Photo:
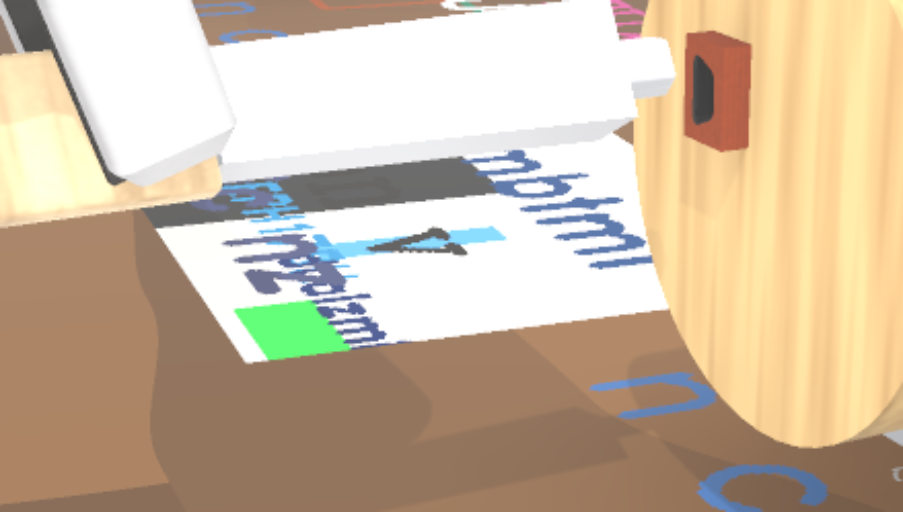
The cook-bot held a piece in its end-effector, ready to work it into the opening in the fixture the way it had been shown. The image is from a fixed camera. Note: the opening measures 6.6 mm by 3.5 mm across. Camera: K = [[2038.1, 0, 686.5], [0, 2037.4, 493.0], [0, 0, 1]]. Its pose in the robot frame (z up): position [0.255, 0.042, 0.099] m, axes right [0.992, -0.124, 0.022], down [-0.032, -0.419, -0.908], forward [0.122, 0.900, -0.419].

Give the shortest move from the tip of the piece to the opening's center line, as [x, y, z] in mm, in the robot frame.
[-0.7, 1.6, -3.9]
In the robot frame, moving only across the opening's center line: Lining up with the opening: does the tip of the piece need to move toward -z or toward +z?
-z
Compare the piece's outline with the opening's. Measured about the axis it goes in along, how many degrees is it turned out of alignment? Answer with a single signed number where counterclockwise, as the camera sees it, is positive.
+29 degrees
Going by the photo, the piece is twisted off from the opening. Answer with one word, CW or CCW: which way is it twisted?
CCW
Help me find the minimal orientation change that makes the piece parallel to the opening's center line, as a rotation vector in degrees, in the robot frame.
[0, 0, -1]
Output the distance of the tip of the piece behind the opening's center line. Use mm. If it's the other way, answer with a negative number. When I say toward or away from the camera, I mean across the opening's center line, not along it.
-2.7
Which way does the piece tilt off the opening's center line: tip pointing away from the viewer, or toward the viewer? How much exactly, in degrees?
1° away
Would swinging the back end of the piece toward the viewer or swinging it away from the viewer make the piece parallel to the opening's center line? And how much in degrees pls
1° away
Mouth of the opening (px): (703, 92)
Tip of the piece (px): (665, 62)
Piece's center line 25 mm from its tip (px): (430, 90)
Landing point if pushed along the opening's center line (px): (713, 56)
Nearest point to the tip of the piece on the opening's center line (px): (655, 98)
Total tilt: 1°
